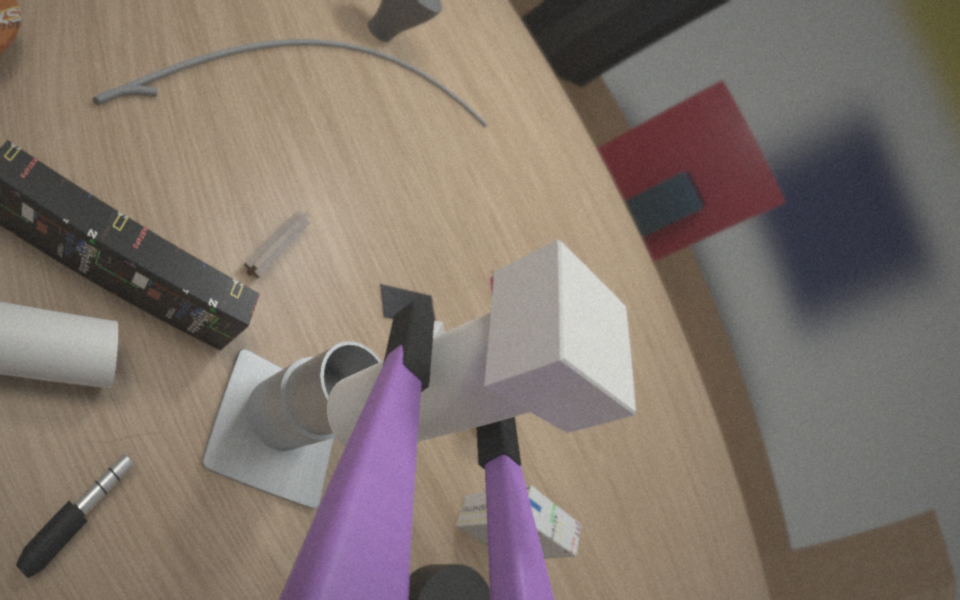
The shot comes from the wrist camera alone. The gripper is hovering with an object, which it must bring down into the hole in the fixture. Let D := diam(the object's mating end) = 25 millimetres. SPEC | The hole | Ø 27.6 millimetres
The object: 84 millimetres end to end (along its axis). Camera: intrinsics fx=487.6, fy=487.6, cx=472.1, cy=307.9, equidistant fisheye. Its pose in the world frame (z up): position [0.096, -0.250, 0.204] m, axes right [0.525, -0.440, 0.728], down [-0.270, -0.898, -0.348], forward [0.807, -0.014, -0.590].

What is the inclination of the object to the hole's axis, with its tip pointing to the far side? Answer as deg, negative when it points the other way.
0

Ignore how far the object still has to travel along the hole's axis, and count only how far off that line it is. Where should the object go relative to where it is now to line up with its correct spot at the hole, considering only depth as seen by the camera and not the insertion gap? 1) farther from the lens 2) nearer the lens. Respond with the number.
1

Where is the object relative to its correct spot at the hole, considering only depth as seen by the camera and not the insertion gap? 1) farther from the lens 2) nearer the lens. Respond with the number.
2

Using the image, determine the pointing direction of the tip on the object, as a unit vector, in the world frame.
[0.00, 0.00, -1.00]

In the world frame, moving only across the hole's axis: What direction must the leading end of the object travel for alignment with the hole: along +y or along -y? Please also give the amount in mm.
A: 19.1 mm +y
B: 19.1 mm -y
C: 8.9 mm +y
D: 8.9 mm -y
C

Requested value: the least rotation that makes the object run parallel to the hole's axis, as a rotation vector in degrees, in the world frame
[0, 0, 0]

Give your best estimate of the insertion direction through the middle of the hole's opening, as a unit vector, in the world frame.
[0.00, 0.00, -1.00]
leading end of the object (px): [360, 414]
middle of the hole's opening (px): [356, 381]
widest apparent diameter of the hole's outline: 77 px
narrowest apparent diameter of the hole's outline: 60 px
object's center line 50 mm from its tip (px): [478, 373]
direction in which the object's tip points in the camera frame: [-0.73, 0.35, 0.59]
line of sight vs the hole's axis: 38°
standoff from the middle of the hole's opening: 14.5 mm
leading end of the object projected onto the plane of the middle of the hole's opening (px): [336, 422]
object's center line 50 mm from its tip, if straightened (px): [478, 373]
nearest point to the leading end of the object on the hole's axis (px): [381, 371]
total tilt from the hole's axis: 0°
